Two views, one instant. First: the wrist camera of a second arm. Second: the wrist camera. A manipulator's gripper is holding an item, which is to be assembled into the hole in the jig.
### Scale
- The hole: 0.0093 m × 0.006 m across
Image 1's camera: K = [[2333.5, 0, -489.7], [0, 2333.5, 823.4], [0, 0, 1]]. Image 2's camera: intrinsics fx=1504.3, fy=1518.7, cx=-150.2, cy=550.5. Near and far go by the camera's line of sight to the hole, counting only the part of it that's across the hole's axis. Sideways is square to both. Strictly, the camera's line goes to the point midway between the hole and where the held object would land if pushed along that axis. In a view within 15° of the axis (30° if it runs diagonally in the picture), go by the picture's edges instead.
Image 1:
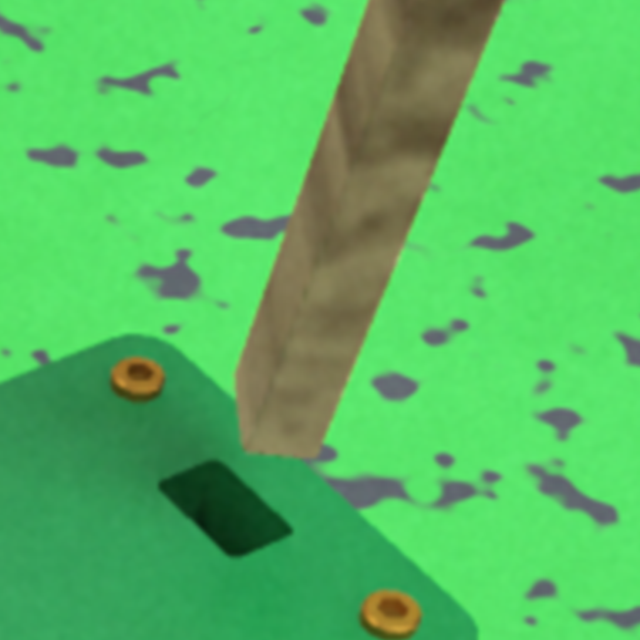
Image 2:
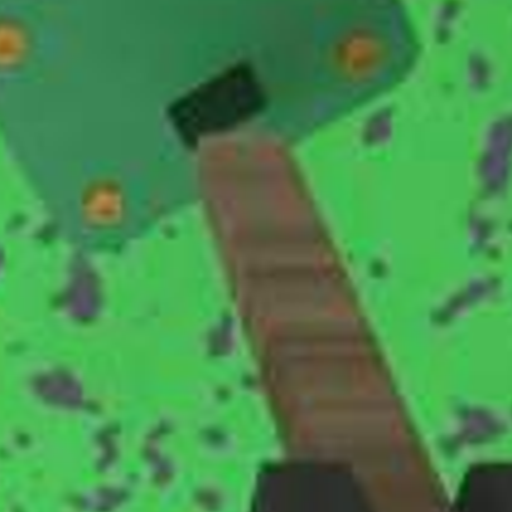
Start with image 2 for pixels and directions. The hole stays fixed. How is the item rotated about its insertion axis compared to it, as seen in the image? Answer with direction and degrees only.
clockwise 34 degrees
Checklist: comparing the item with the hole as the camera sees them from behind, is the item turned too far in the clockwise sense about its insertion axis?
Yes
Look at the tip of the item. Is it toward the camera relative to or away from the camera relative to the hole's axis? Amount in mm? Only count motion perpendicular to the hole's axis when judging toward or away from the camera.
Away, 1.9 mm
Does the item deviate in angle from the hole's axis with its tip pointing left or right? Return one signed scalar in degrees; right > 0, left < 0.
2
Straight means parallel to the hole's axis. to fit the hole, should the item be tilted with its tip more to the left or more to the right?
left
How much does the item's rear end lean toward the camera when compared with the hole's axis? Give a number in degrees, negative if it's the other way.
-3
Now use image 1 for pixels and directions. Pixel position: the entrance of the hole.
(224, 507)
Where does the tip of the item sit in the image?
(273, 418)
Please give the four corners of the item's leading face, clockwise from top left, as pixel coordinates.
(231, 374), (305, 381), (317, 463), (241, 455)
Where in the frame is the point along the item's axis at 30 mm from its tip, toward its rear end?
(415, 49)
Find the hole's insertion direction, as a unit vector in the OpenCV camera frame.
[0.03, 0.62, 0.78]
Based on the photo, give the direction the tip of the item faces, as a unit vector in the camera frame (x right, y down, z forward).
[-0.03, 0.62, 0.79]
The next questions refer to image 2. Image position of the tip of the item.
(238, 158)
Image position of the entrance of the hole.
(217, 106)
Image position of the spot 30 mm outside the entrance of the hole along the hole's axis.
(283, 247)
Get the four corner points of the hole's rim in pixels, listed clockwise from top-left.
(163, 107), (247, 57), (271, 105), (189, 154)
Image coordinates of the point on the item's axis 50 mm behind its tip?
(366, 486)
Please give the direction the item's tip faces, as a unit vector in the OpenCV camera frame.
[0.00, -0.68, 0.74]
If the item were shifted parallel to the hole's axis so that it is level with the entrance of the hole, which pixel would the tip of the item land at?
(222, 123)
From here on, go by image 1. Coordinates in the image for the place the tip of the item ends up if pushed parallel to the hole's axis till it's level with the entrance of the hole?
(248, 501)
